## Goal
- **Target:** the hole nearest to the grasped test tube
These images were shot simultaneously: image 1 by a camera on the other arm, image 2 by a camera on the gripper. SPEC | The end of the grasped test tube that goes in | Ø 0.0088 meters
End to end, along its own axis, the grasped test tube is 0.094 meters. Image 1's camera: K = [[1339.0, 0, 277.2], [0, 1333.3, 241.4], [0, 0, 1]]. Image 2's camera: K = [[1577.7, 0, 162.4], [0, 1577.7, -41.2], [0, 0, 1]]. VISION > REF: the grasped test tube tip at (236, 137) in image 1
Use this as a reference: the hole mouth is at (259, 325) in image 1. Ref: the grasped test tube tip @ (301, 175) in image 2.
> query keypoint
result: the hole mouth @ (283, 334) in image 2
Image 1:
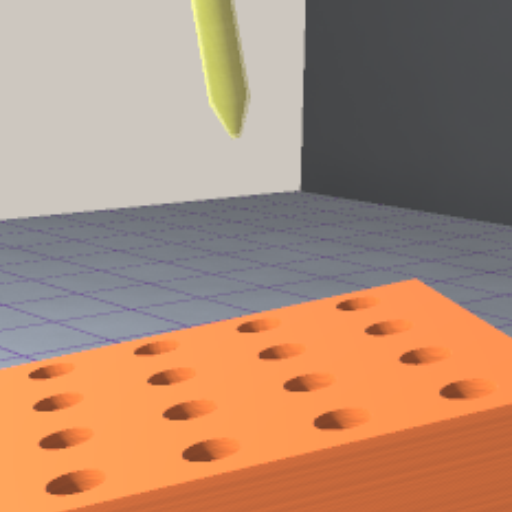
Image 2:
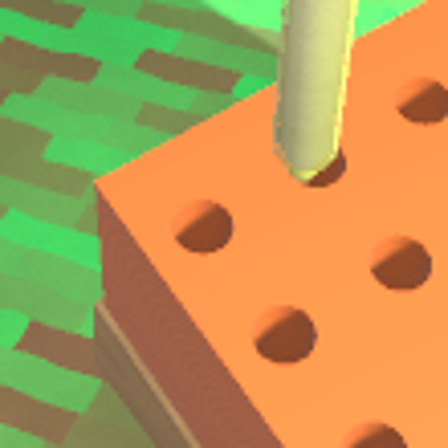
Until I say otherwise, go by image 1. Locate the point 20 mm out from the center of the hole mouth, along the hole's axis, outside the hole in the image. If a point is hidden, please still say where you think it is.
(244, 238)

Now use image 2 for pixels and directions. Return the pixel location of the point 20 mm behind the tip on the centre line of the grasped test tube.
(310, 91)

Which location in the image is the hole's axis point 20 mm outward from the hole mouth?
(290, 271)

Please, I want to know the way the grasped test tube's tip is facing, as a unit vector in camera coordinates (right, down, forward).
[0.01, 0.64, 0.77]

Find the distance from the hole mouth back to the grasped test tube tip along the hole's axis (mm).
42.6 mm

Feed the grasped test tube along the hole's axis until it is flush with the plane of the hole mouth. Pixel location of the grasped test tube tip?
(286, 320)

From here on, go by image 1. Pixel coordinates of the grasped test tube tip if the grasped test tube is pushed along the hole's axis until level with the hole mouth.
(268, 325)

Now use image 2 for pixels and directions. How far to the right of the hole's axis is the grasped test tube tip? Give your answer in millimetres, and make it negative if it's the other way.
0.1

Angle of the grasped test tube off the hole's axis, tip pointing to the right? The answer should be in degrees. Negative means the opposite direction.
0

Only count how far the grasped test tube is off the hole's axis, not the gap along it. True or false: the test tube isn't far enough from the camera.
False

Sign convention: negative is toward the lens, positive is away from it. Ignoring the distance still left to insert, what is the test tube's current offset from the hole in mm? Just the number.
2.5

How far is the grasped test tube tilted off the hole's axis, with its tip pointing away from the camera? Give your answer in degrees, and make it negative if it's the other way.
0
